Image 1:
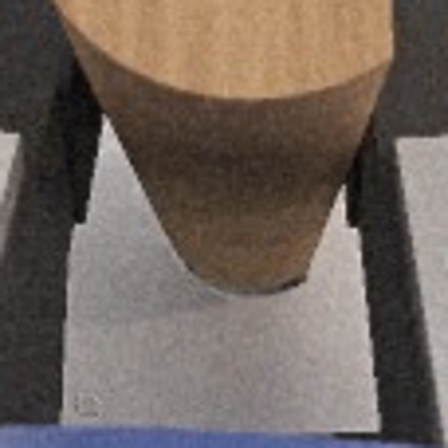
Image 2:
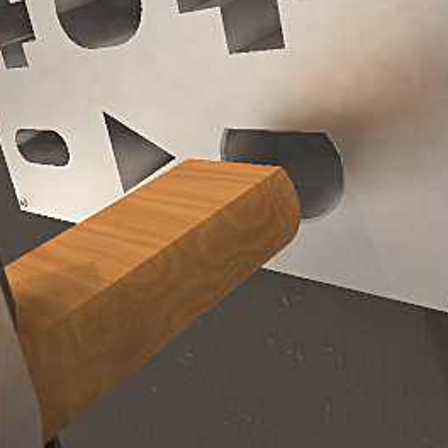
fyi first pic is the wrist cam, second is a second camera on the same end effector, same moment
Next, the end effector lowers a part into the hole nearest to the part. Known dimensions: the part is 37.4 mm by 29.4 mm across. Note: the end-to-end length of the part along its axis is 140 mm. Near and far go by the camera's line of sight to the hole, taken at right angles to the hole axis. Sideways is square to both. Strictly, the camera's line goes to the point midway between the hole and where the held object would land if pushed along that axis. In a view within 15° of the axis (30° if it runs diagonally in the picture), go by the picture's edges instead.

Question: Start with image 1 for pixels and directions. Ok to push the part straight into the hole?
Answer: Yes. It's lined up and straight, so push it straight in.
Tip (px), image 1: (252, 198)
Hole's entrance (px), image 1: (253, 212)
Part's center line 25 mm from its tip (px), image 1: (252, 173)
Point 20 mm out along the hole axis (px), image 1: (252, 198)
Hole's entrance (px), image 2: (277, 165)
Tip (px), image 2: (237, 195)
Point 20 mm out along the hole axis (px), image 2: (241, 192)
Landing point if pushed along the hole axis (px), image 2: (278, 165)
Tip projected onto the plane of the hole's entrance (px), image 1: (253, 214)
